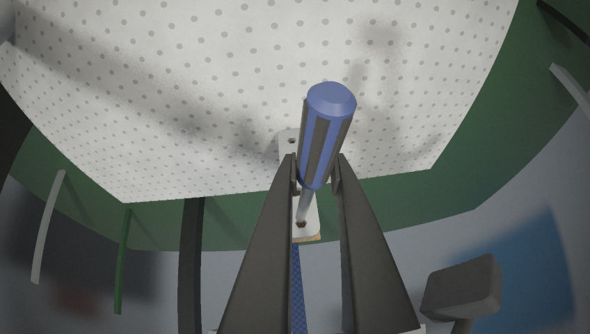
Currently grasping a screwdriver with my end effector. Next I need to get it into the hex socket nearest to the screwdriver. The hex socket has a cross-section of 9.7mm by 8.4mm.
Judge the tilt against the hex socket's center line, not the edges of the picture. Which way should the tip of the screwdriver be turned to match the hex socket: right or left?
Right
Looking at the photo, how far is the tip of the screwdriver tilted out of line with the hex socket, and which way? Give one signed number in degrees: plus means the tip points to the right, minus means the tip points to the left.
-5.4°
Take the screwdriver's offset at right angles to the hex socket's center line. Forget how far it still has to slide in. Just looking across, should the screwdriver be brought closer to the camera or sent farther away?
closer
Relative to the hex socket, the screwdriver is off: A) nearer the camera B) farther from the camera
B
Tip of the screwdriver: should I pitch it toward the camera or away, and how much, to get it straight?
Toward, 3.3°
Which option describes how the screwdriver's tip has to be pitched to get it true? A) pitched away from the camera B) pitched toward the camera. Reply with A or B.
B
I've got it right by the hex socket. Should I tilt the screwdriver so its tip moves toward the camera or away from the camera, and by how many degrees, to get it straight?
Tip toward the camera, 3.3°
